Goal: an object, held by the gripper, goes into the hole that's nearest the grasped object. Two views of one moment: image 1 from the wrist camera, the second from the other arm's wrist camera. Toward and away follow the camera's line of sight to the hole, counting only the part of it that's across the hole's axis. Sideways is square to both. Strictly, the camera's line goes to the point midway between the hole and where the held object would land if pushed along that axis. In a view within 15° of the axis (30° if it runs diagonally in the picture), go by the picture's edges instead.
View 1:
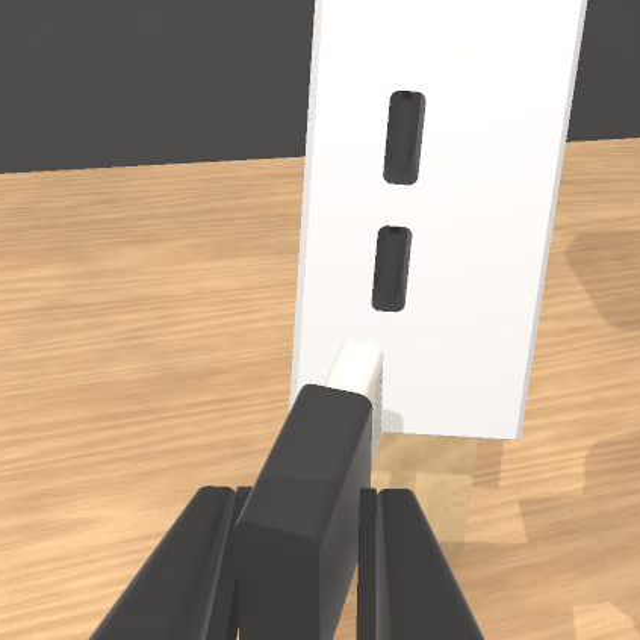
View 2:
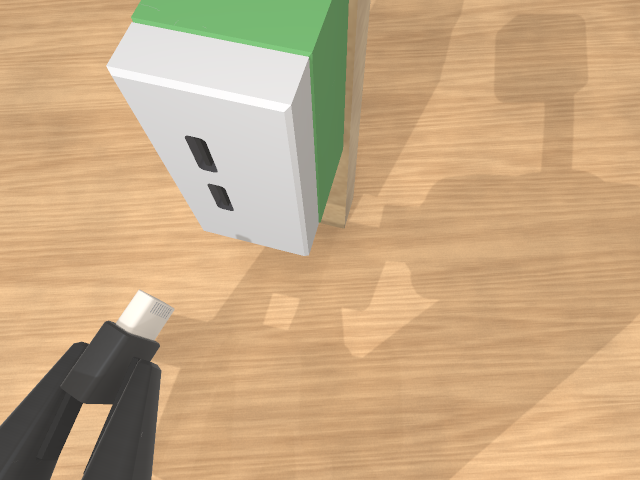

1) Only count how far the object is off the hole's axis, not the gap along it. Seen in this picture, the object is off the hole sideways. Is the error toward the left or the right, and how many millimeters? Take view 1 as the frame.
Toward the left, 4.7 mm
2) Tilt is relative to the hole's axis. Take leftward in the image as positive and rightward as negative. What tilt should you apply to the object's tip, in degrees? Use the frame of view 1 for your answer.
15°
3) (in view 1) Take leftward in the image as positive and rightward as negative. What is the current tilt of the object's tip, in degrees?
-15°
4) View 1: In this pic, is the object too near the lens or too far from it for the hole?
Too near
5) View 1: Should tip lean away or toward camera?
away
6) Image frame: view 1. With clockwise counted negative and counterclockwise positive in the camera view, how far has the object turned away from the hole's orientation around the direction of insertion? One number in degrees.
+3°
